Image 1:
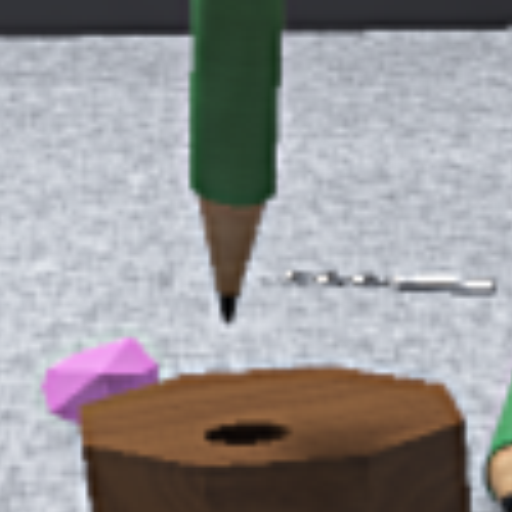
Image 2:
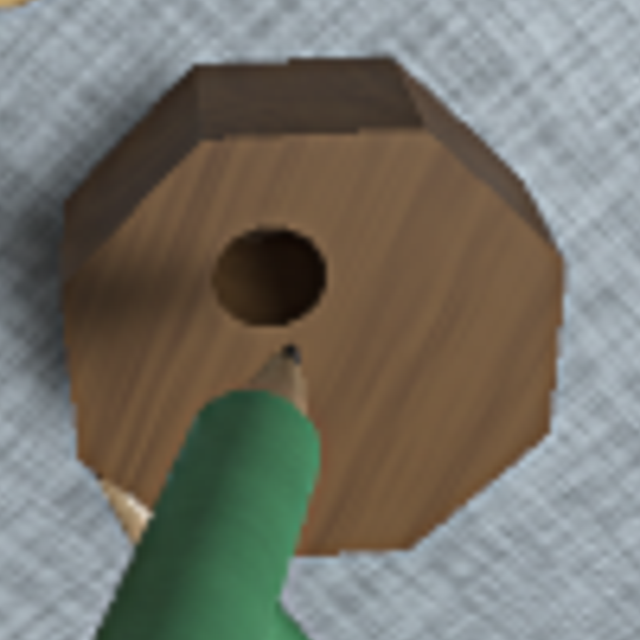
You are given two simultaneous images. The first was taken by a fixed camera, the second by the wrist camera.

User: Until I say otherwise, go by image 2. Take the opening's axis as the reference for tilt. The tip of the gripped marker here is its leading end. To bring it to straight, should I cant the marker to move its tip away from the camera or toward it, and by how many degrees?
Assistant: Tip toward the camera, 8°
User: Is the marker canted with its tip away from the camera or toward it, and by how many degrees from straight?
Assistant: Tip away from the camera, 8°
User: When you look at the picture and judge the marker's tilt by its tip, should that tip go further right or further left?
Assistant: The tip should go further left.
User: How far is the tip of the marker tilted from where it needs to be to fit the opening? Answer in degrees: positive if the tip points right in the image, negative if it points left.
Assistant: +14°
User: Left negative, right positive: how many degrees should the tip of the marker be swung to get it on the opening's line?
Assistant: -14°
